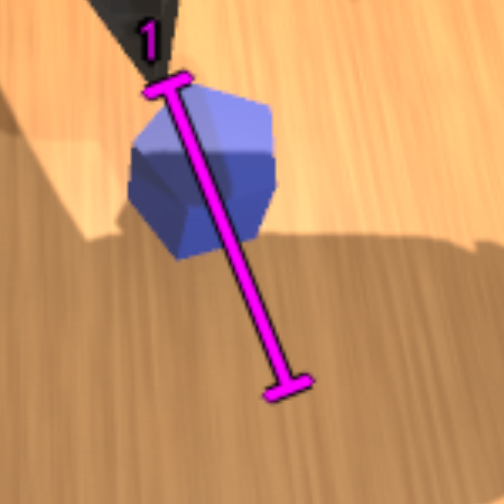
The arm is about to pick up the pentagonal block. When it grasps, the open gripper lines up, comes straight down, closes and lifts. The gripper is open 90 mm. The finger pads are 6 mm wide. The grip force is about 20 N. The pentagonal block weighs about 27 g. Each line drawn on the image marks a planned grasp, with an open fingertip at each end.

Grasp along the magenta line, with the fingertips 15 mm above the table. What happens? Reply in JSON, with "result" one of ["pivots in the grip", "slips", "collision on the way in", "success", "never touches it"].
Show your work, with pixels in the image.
Open fingertips: [167, 85] and [288, 388]
Way in: clear.
The fingers overlap it by 18 mm from their tips.
Width at the pads: 35 mm
Once gripped, the pads press on it head-on.
Weight: about 27 g
Center of mass: [203, 173], 2 mm horizontally from the middle of where it's gripped
The pads can hold that.
Answer: {"result": "success"}
